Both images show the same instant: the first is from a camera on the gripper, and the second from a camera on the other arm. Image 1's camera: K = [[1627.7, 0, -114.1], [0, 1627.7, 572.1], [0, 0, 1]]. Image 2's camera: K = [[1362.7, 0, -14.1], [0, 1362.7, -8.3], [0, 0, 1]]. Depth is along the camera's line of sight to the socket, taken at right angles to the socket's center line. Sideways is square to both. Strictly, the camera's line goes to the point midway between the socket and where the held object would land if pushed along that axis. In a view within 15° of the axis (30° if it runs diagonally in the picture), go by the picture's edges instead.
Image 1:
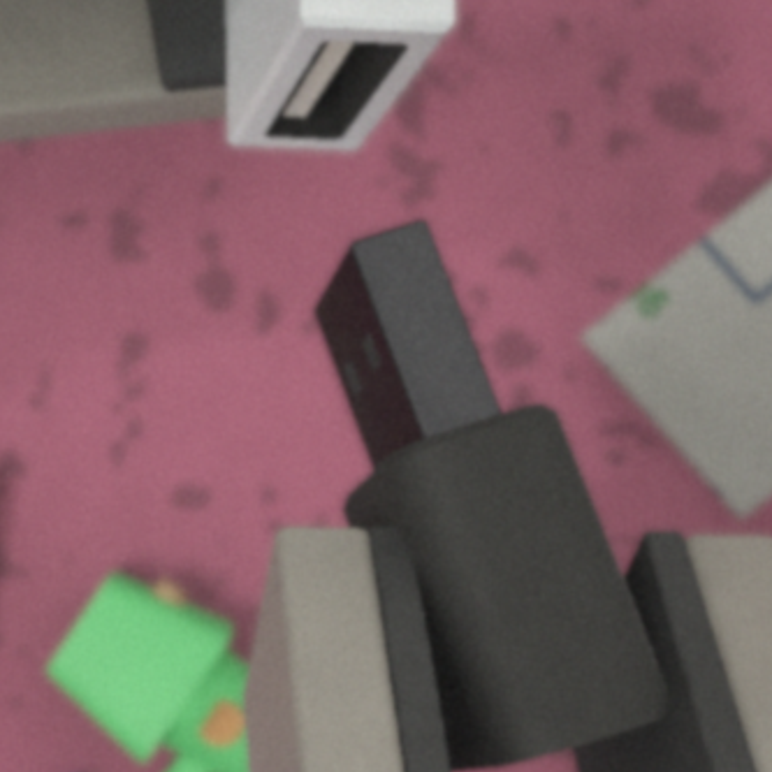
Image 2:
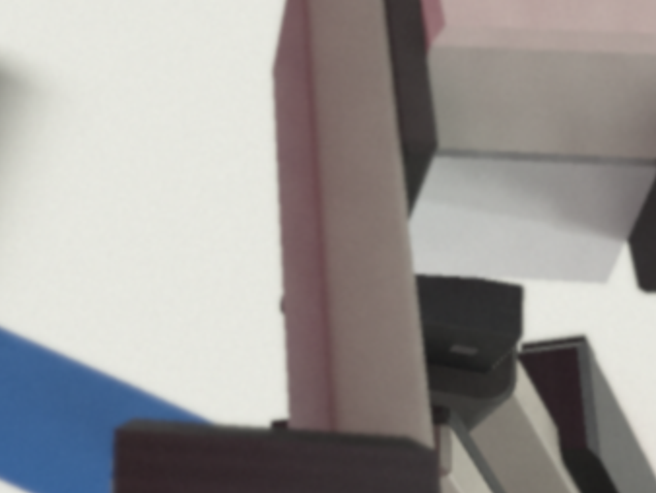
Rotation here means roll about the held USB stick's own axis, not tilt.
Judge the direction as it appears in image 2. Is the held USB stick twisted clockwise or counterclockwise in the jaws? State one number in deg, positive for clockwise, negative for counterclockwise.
0
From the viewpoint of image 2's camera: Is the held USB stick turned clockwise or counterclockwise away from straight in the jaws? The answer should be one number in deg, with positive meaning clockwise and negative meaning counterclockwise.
0
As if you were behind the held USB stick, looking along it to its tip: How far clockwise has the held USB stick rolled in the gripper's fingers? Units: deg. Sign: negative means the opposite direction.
0
